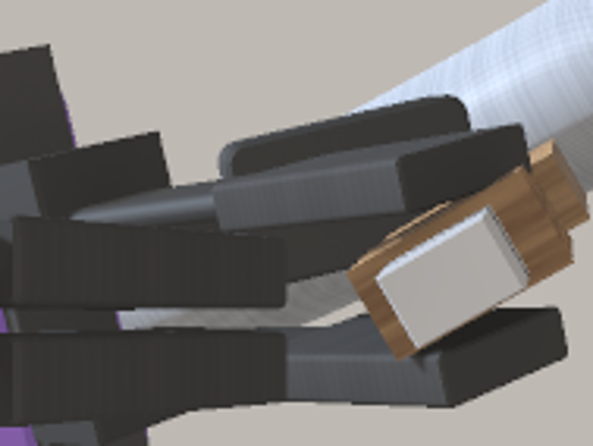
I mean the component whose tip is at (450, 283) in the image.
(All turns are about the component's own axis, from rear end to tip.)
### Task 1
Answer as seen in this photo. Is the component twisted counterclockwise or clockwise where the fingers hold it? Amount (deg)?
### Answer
19° counterclockwise

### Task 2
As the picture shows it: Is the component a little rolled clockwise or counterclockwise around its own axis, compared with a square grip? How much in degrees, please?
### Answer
19° counterclockwise

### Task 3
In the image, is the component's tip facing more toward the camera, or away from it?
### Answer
toward
